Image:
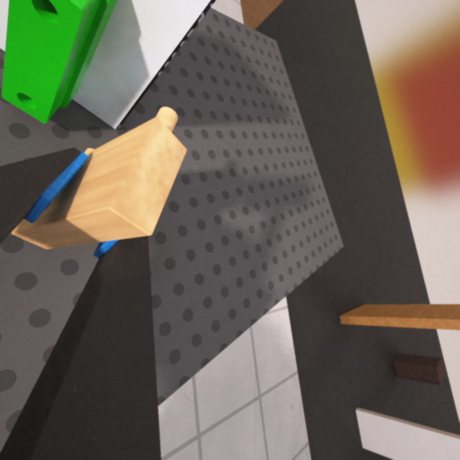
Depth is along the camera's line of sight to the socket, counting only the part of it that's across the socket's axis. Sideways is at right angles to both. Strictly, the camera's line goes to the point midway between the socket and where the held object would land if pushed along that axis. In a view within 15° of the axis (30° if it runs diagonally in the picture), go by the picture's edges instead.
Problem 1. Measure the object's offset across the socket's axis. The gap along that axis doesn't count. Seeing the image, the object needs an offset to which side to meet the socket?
The left

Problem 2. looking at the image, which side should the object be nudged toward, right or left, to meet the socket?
left

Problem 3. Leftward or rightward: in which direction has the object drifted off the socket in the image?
Rightward

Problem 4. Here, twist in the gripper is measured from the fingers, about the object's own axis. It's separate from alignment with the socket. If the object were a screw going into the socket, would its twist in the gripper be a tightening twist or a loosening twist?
It would be a tightening twist of 13 degrees.

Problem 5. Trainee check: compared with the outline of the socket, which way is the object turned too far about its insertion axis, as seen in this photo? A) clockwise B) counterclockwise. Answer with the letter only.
A
